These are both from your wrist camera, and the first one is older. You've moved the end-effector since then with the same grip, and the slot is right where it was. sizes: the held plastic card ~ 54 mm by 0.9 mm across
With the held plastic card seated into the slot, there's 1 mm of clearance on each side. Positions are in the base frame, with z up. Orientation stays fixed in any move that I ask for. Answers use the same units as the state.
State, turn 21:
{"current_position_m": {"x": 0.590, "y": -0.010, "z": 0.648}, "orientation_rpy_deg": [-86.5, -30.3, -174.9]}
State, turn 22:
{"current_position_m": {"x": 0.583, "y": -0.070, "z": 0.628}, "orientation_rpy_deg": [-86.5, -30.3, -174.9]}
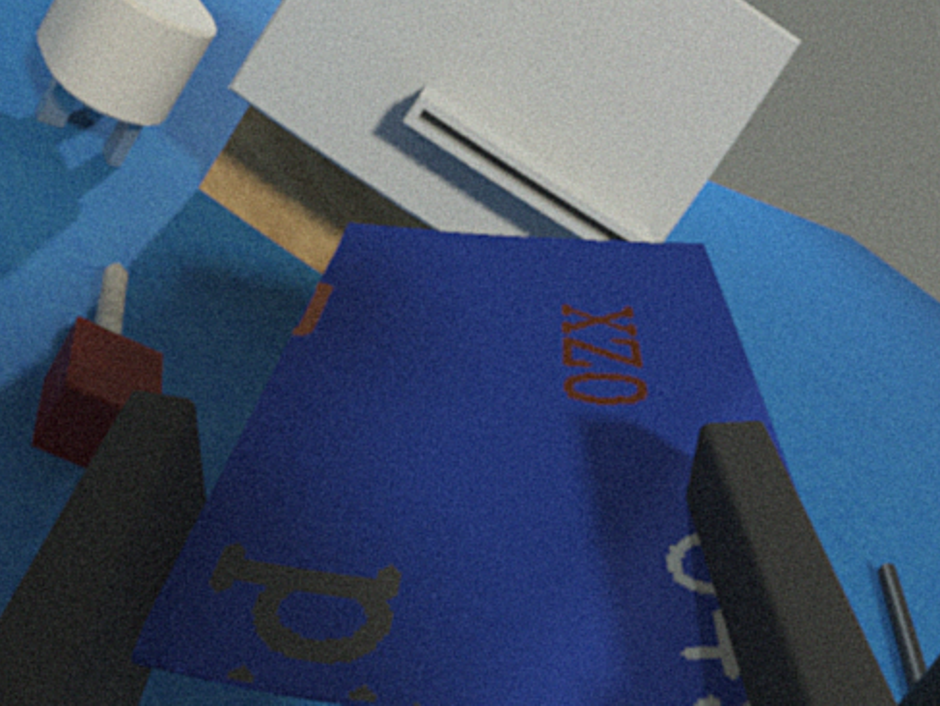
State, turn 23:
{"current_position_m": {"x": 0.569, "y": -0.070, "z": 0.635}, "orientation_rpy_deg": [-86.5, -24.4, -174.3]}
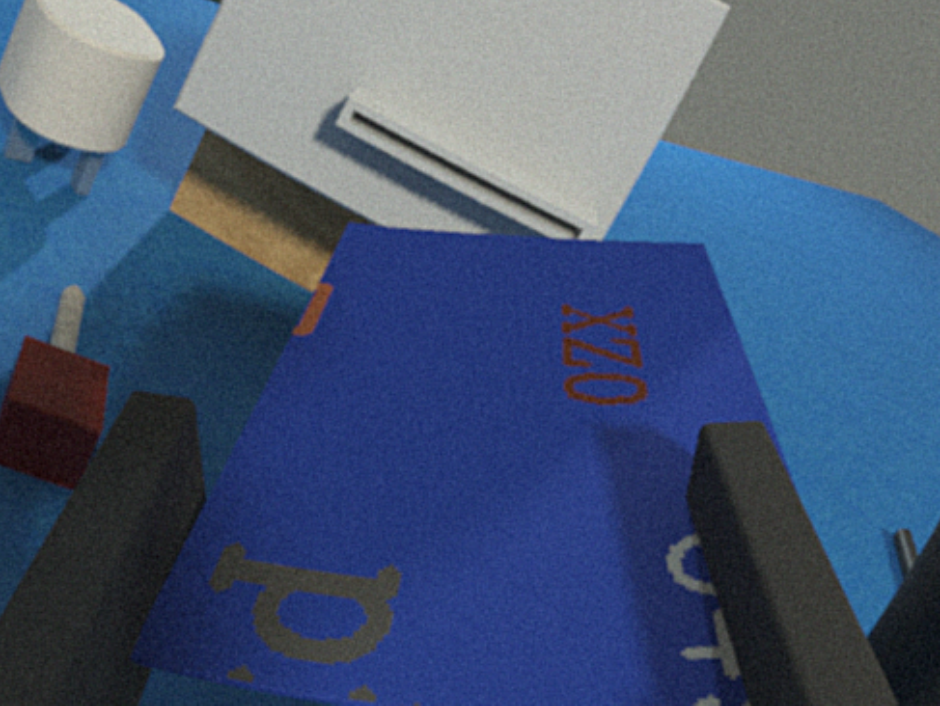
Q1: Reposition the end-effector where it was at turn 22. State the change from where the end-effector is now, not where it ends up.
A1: {"x": 0.014, "y": 0.000, "z": -0.007}
